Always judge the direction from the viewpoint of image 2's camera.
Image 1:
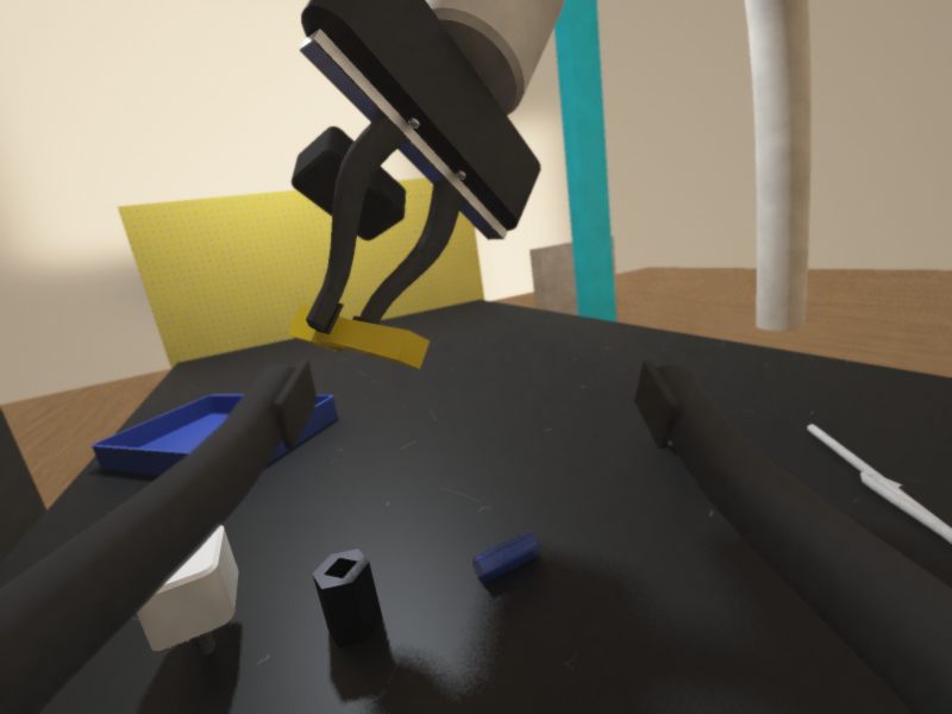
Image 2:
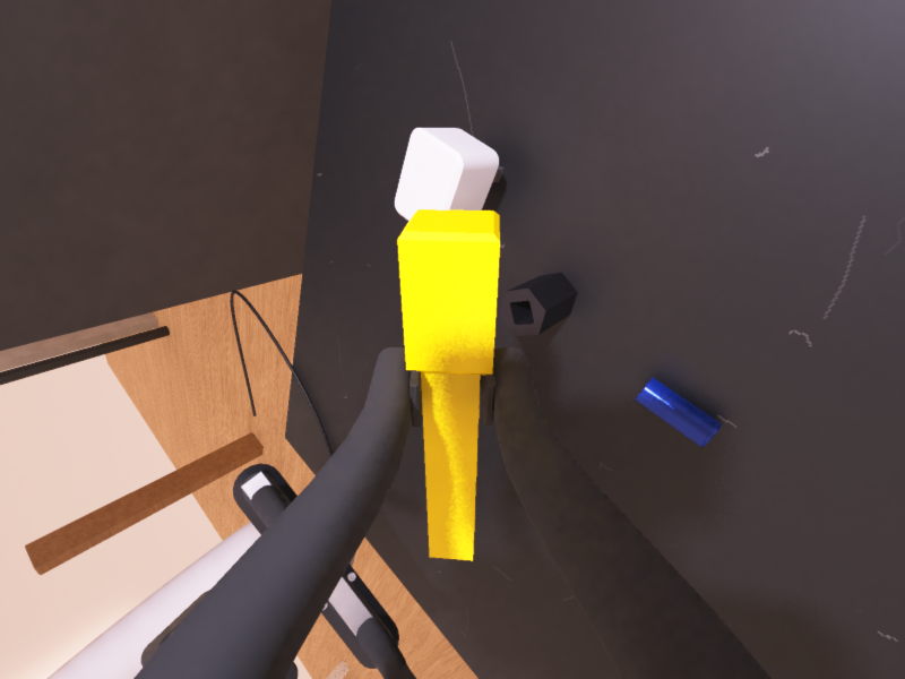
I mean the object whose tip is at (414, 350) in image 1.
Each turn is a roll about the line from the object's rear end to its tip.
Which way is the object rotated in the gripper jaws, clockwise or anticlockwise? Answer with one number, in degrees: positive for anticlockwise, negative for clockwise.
-5
